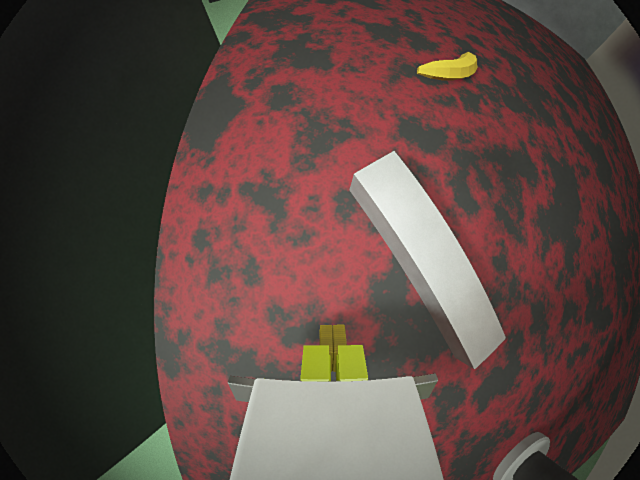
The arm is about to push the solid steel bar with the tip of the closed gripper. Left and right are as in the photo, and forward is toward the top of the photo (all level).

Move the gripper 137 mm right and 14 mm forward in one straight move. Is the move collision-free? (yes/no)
no
